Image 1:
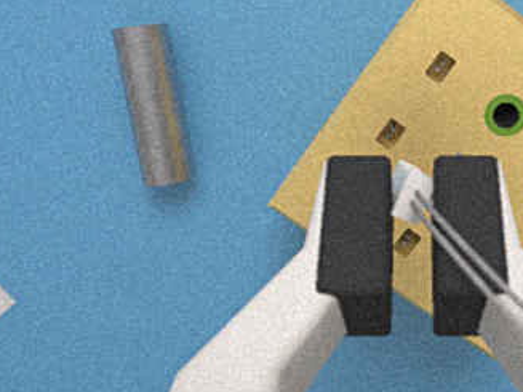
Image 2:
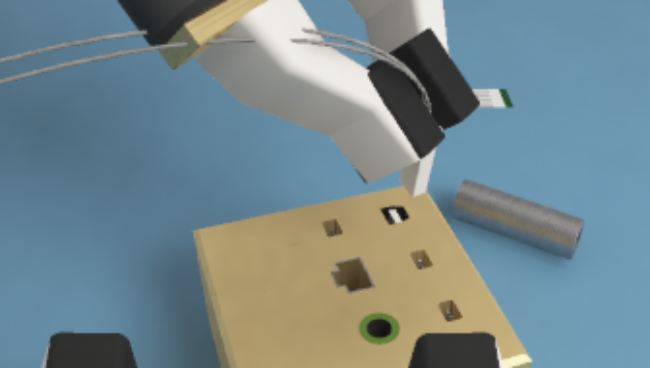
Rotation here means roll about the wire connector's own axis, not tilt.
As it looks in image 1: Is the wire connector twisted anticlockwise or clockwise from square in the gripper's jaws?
Clockwise
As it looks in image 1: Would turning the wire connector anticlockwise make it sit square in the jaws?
Yes
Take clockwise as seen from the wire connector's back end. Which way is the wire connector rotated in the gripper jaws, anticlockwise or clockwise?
Clockwise
